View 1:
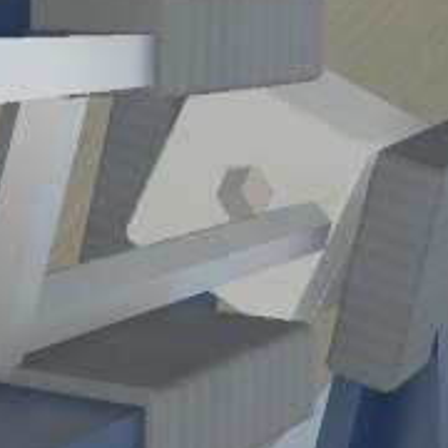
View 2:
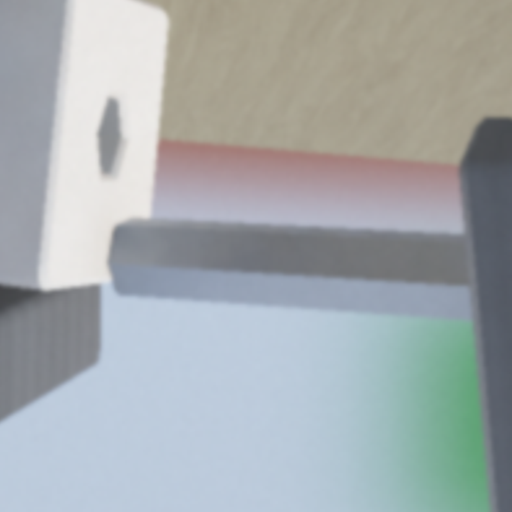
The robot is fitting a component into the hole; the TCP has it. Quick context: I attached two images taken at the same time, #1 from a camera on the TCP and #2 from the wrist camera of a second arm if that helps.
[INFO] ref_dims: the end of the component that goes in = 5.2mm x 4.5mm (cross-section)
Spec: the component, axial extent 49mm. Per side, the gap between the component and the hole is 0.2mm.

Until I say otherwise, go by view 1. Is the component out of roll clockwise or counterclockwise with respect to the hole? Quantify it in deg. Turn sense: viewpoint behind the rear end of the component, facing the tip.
10° counterclockwise
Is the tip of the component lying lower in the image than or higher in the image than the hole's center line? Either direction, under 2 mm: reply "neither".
Lower
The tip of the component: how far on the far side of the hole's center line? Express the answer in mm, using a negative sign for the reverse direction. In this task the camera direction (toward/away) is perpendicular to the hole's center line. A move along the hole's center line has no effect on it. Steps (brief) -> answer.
View 1: tip at (308, 226), hole at (241, 194)
View 2: tip at (120, 255), hole at (113, 135)
Let g be the gap along the axis, d the offset away from view 1's camera, and s the offset downward in view 1
s ≈ 4.5 mm
In view 1 it looks -5.4 mm out along the axis: 0.42 g + 0.91 d - 0.03 s = -5.4
In view 2 it looks 1.2 mm out along the axis: 0.95 g - 0.22 d - 0.24 s = 1.2
Solving: g = 1.0 mm, d = -6.2 mm
Final answer: -6.2
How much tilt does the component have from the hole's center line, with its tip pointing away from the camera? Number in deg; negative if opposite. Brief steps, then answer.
If it were straight, the component would be seen about 23° from end-on
It's seen about 28° from end-on
Its rear end leans 28 - 23 = 5° farther from the camera, so its tip points closer to the camera
Final answer: -5
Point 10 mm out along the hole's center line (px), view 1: (195, 205)
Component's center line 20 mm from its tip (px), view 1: (198, 261)
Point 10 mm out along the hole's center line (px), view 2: (260, 150)
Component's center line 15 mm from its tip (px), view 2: (344, 269)
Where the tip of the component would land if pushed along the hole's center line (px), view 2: (106, 253)
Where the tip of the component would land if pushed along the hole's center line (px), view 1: (312, 225)
